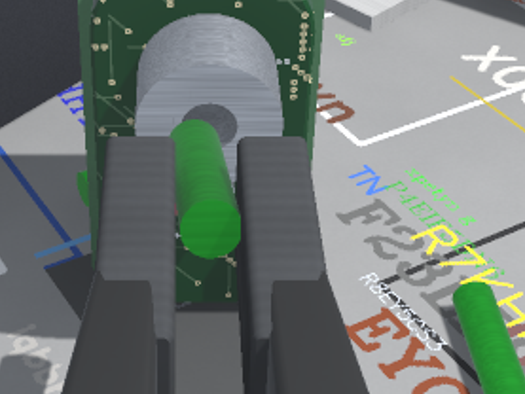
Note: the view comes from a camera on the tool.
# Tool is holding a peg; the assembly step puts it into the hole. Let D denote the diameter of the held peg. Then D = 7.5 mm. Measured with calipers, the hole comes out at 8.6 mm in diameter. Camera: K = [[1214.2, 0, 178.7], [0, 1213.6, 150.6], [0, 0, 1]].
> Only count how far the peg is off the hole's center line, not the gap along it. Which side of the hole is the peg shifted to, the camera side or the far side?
The camera side, 2.6 mm.

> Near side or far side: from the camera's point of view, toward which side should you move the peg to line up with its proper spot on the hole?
Far side

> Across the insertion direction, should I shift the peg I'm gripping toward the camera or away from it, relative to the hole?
I should shift it away from the camera.

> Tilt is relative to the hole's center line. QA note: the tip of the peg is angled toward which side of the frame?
Left

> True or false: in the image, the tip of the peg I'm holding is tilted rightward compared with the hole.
False

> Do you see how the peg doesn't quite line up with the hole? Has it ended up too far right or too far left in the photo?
It's ended up too far left.

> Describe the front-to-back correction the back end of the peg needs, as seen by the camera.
Leaning away from the camera
